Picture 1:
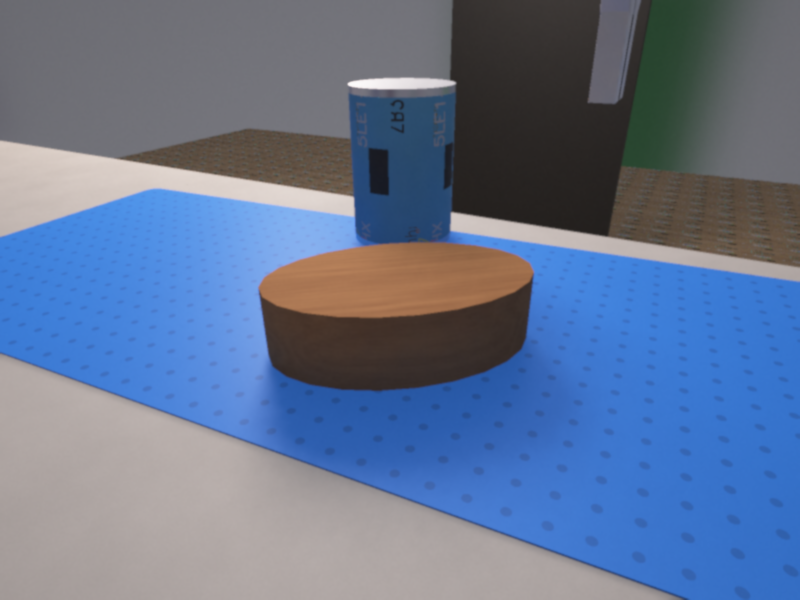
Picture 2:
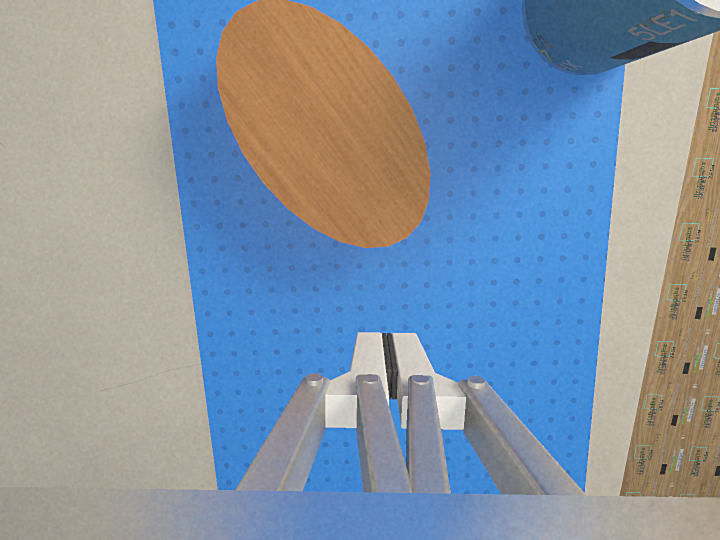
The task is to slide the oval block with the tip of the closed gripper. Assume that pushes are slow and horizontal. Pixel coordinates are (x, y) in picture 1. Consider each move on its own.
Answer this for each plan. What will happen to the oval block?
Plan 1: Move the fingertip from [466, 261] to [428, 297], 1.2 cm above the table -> It slides along with almost no turn.
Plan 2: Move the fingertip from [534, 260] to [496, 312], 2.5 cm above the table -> It slides, and turns clockwise by about 30° (seen from above).
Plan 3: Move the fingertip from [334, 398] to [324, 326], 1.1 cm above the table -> It slides, and turns clockwise by about 35° (seen from above).
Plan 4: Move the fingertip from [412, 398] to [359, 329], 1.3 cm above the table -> It slides, and turns clockwise by about 30° (seen from above).
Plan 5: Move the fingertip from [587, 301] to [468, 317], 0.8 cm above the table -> It slides along with almost no turn.
